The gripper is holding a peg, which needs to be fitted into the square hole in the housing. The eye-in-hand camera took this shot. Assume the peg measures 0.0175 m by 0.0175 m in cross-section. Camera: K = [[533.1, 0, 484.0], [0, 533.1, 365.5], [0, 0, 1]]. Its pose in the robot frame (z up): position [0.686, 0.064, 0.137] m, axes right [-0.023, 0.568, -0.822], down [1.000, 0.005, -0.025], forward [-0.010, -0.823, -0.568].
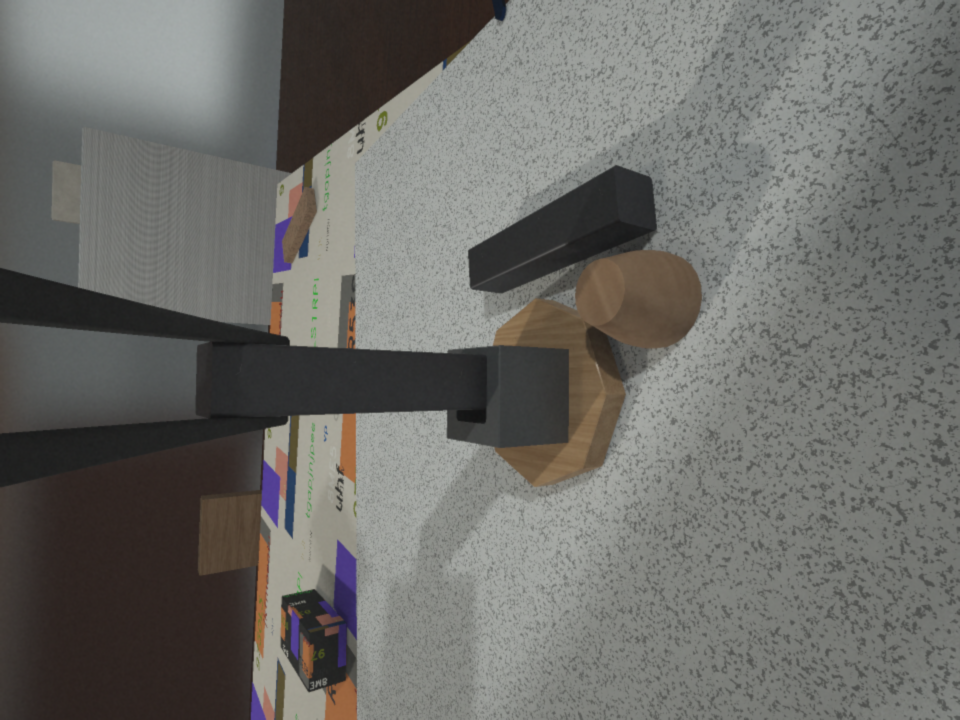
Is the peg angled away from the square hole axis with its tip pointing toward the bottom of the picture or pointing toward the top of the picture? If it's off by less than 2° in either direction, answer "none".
none

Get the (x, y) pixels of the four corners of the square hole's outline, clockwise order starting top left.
(456, 368), (486, 367), (486, 424), (456, 420)

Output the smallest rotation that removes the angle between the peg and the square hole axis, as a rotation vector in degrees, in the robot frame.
[4, 0, 0]

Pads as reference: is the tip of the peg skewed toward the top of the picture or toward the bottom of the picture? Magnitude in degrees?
0°

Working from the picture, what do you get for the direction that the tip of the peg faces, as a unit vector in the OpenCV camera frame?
[0.78, 0.02, 0.62]

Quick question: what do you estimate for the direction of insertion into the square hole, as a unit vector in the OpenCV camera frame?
[0.82, 0.03, 0.57]

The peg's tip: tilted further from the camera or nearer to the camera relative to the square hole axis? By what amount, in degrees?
Further, 4°

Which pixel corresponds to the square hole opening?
(470, 395)

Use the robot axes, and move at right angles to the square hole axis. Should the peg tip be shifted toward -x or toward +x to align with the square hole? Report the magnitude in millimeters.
+x, 4.4 mm

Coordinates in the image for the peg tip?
(470, 381)

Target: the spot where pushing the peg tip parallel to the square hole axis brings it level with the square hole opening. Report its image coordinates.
(472, 381)

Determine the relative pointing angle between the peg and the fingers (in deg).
32°

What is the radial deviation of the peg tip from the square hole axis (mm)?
4.5 mm
